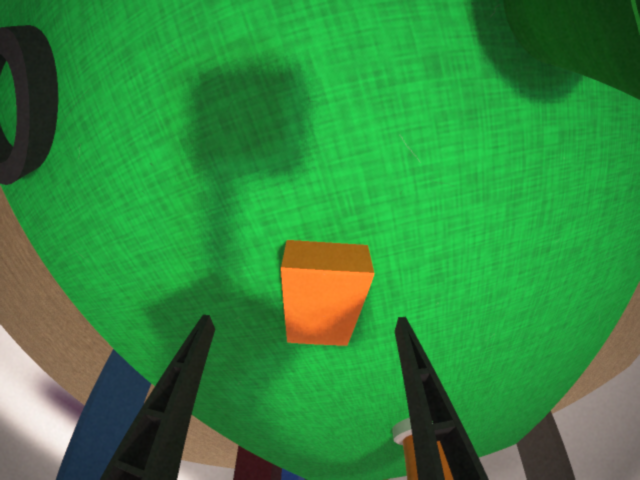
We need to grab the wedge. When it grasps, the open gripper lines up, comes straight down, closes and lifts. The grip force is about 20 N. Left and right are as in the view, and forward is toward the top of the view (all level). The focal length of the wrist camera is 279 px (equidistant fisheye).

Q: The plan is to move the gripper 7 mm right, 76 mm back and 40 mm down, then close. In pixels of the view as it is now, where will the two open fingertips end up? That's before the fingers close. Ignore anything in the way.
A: (264, 349) and (376, 349)

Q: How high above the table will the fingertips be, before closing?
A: 9 mm

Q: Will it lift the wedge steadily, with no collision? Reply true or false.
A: false
